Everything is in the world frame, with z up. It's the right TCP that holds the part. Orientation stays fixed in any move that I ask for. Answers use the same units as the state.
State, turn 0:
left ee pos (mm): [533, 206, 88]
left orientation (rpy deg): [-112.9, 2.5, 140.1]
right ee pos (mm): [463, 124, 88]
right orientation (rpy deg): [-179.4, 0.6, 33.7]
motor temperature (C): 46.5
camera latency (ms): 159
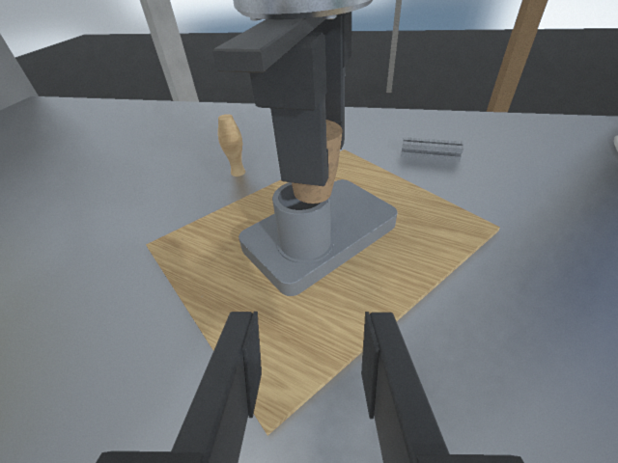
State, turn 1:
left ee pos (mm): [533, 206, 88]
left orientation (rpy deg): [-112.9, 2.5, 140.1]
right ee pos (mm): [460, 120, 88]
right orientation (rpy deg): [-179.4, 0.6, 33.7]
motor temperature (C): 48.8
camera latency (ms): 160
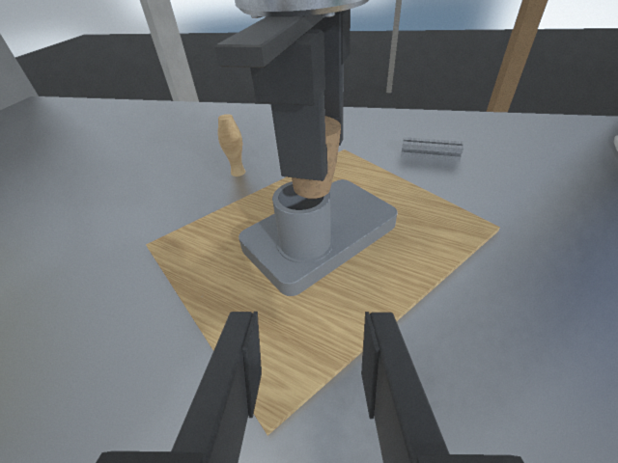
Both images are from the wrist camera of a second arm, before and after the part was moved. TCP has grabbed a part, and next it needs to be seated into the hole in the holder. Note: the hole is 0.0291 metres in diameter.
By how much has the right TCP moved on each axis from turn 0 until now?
[-3, -4, 0]
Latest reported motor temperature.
48.8 C
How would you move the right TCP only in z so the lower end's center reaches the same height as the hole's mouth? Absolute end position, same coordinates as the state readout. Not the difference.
[460, 120, 80]
